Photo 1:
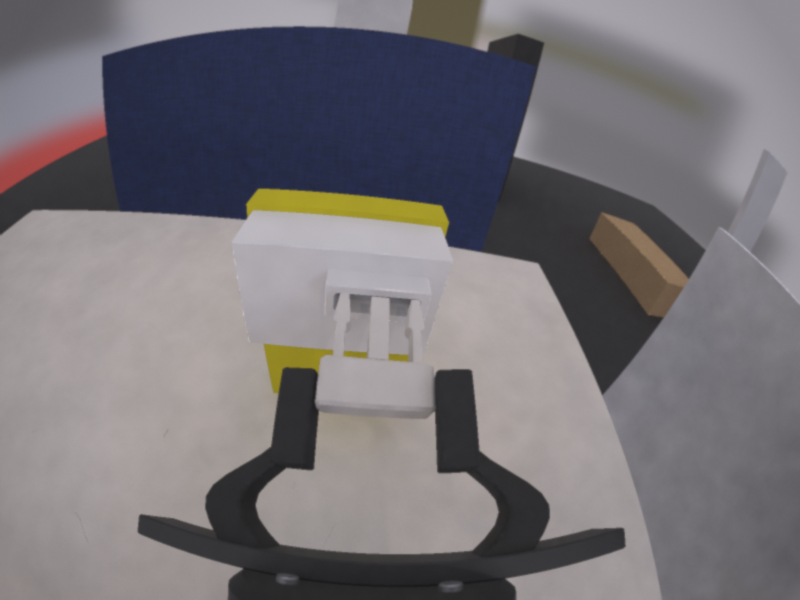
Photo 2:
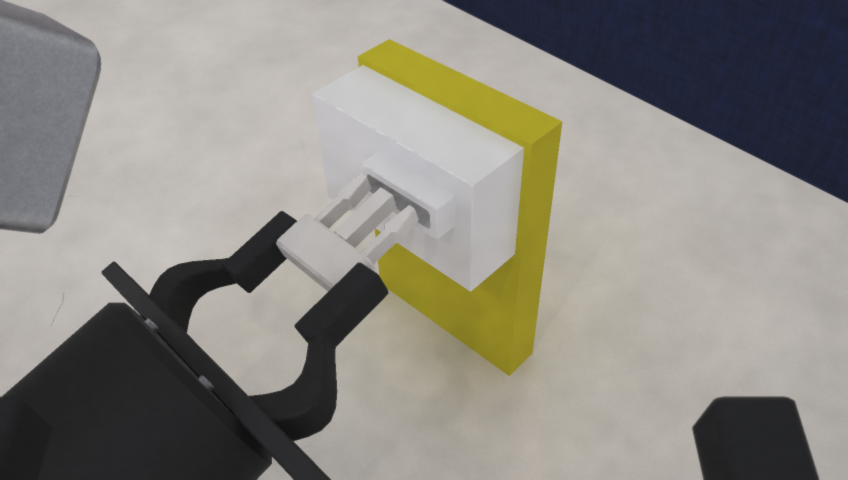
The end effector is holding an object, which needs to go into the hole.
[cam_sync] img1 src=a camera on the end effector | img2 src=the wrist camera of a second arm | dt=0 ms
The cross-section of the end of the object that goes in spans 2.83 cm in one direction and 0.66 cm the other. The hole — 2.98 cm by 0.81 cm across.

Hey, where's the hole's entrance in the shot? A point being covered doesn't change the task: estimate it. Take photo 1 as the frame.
x=377, y=305
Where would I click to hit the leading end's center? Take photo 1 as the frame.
x=379, y=302
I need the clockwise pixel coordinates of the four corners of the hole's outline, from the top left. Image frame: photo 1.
x=333, y=292, x=422, y=299, x=417, y=317, x=333, y=310
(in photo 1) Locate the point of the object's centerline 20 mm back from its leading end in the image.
x=377, y=358
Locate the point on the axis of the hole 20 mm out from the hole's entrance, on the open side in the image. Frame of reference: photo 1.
x=378, y=349
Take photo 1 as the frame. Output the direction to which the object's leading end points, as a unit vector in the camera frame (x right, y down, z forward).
[0.00, -0.81, 0.59]
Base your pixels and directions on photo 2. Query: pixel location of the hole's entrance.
x=397, y=201
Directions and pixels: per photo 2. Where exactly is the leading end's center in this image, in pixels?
x=389, y=196
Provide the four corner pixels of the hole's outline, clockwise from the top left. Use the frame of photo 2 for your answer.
x=366, y=172, x=429, y=212, x=430, y=230, x=368, y=190
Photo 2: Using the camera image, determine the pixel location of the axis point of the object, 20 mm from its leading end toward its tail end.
x=346, y=237
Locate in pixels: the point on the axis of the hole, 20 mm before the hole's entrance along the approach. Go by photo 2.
x=354, y=231
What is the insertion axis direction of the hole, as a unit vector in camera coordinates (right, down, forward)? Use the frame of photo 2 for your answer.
[0.69, -0.52, 0.50]
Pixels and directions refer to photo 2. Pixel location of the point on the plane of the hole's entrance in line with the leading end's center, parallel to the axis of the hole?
x=397, y=191
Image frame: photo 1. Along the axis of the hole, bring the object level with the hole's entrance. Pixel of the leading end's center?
x=379, y=295
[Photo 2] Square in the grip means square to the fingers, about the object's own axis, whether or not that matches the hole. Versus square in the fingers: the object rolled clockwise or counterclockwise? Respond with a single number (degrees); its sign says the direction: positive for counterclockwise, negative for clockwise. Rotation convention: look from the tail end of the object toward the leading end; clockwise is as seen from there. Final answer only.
-10
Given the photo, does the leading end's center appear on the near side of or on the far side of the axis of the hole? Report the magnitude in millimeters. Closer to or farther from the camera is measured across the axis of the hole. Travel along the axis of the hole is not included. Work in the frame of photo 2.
4 mm to the near side
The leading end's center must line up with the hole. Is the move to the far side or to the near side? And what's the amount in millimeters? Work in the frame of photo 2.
4 mm to the far side
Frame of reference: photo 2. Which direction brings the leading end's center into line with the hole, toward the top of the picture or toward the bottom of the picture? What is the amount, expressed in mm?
3 mm down
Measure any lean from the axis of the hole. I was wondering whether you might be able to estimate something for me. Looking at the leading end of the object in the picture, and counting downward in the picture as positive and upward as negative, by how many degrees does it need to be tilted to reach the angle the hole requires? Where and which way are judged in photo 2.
+8°
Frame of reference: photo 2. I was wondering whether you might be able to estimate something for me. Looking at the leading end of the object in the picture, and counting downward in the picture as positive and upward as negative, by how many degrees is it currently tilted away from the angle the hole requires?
-8°
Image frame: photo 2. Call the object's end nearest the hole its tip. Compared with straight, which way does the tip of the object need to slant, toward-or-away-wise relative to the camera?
Away from the camera
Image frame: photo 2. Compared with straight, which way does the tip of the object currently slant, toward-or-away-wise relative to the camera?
Toward the camera
